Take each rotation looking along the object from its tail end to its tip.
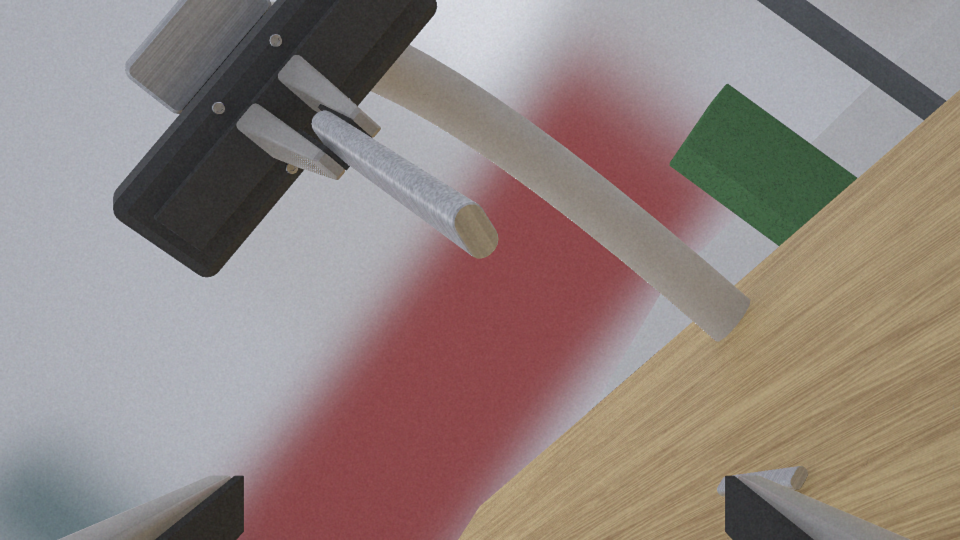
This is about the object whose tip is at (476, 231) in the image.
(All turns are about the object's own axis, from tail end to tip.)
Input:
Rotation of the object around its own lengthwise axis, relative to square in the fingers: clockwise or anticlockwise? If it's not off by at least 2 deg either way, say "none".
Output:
Anticlockwise
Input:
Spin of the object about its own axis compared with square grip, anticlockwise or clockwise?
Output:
Anticlockwise
